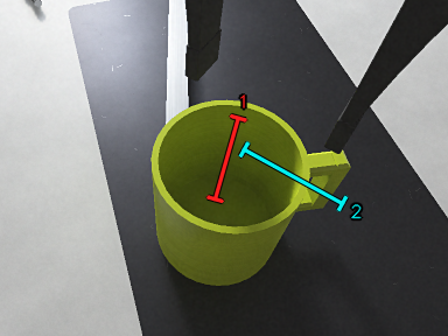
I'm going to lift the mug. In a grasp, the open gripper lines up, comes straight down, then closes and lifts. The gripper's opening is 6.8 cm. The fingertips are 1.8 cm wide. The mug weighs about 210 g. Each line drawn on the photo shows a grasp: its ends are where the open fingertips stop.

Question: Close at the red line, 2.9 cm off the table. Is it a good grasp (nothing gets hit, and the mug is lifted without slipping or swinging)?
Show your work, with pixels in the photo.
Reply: Open fingertips: (215, 199) and (238, 118)
Way in: clear.
The fingers overlap it by 5.4 cm from their tips.
Width at the pads: 0.5 cm
Once gripped, the pads press on it about 10° from head-on.
Weight: about 210 g
Center of mass: (230, 201), 3.7 cm horizontally from the middle of where it's gripped
The pads can hold that.
Answer: Yes.
